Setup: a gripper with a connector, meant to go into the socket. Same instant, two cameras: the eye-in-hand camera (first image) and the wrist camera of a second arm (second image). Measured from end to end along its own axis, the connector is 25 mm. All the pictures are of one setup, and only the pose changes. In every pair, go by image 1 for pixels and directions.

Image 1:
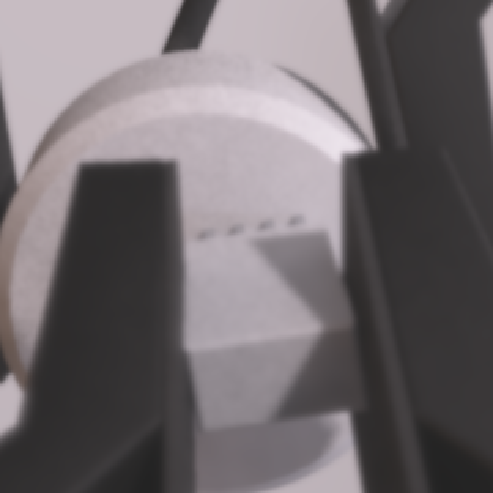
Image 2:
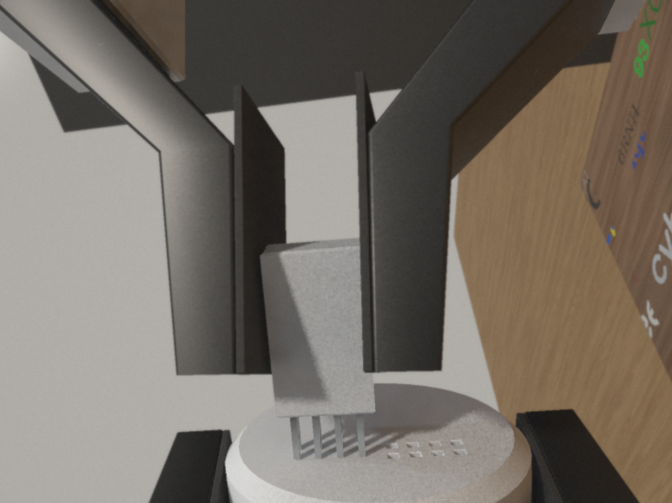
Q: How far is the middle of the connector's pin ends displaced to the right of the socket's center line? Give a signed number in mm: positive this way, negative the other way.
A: 11
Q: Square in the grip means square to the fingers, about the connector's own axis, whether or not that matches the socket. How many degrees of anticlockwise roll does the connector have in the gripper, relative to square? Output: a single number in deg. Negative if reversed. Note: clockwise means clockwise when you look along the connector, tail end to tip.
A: 7
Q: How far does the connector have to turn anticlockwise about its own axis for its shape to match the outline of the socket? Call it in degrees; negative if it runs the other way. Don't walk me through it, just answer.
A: 1
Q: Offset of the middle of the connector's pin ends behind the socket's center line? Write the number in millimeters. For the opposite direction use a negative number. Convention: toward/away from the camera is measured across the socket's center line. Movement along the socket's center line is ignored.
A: -2
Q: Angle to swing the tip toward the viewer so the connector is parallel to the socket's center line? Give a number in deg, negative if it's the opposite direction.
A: 0
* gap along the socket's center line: 0 mm

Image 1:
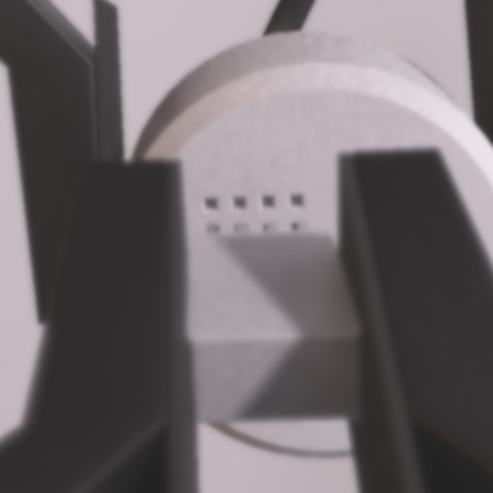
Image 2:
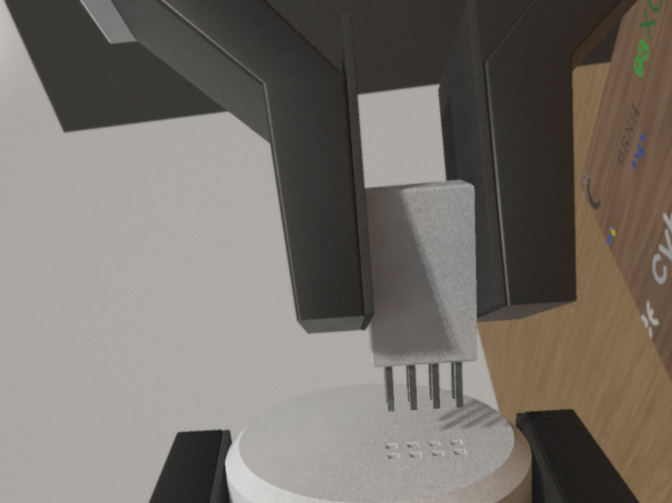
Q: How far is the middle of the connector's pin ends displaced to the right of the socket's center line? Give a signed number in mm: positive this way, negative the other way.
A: 0
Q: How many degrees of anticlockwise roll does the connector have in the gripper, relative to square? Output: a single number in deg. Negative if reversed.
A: 0
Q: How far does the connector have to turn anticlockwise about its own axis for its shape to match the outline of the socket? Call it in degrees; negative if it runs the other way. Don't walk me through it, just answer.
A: 0
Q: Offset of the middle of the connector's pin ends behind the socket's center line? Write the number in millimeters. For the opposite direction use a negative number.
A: 0
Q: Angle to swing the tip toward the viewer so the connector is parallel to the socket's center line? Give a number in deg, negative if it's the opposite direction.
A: 0
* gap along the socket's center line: 6 mm
